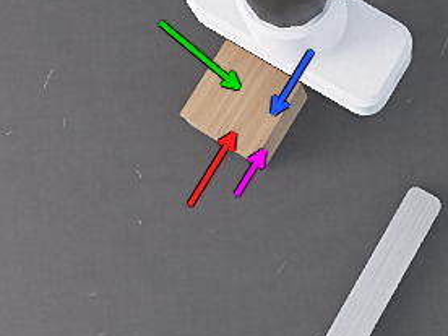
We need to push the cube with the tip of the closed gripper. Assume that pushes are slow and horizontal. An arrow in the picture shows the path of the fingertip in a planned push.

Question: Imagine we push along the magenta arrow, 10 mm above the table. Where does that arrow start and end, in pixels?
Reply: From (237, 193) to (262, 152)

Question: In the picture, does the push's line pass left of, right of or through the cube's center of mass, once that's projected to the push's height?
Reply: Right of it

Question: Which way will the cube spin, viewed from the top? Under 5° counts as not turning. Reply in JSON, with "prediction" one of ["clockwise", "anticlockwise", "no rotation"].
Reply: {"prediction": "anticlockwise"}
